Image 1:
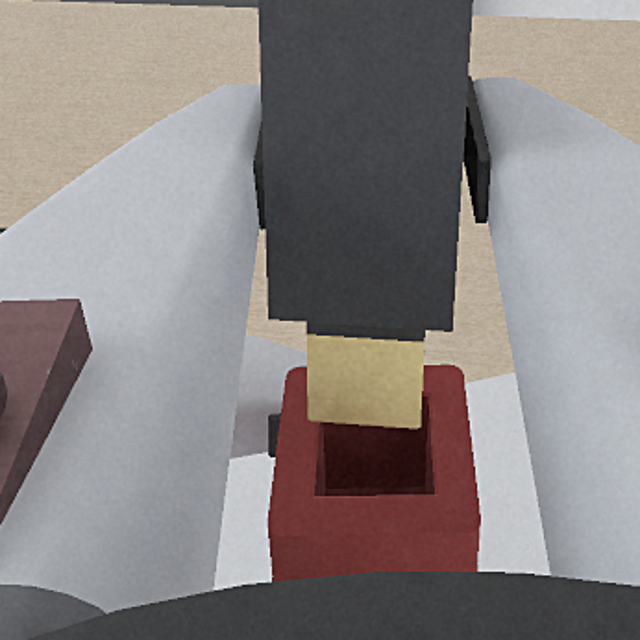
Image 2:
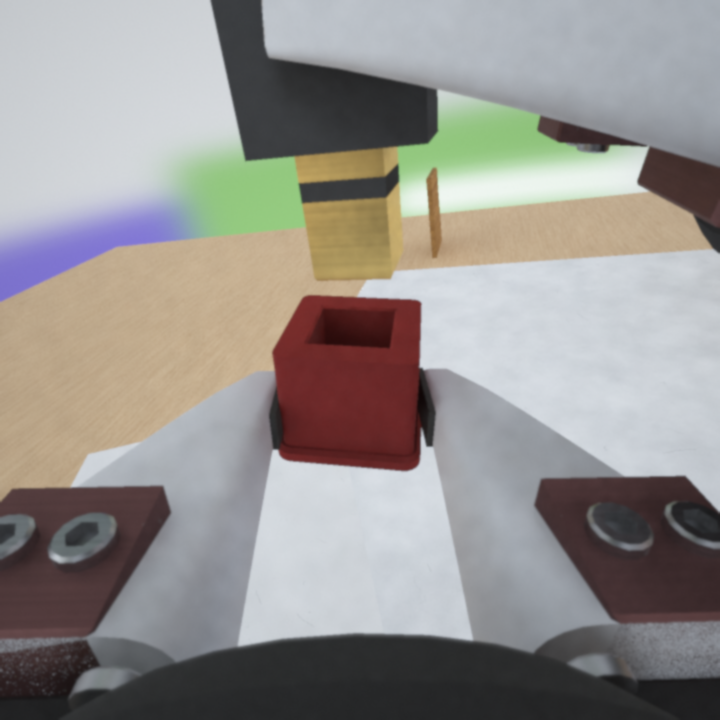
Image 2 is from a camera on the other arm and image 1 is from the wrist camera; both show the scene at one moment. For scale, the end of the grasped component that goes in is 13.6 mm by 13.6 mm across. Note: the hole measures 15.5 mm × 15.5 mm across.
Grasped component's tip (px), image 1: [369, 386]
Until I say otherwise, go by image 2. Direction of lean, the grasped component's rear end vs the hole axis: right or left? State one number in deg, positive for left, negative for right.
+5
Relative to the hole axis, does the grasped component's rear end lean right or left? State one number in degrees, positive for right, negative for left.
-5
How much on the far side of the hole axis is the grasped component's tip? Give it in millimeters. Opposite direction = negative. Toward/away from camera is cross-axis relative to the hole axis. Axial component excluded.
-0.8
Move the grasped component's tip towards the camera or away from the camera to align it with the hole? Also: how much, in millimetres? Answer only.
0.8 mm away
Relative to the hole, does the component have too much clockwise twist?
Yes.
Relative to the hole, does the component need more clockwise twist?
No.
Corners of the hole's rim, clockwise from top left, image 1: [321, 395], [428, 394], [434, 492], [313, 494]
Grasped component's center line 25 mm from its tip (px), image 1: [372, 217]
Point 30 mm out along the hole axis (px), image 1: [372, 269]
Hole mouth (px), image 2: [353, 324]
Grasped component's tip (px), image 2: [361, 267]
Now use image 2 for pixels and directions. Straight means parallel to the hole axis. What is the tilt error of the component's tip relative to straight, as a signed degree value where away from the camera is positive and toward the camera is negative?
-2°
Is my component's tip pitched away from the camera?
No.
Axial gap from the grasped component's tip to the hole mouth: 12.3 mm
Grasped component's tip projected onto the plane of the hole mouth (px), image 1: [370, 452]
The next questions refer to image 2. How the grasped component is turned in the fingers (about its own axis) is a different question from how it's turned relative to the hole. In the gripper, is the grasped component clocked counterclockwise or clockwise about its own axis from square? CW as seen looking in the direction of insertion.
Clockwise
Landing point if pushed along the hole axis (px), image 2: [362, 326]
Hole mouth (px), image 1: [374, 441]
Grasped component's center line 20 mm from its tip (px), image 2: [348, 146]
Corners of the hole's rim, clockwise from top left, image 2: [323, 306], [395, 309], [389, 347], [306, 342]
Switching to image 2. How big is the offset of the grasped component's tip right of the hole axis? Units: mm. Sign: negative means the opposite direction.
+1.6
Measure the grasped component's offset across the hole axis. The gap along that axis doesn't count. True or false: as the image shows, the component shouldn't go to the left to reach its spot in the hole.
False
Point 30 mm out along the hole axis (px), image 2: [350, 161]
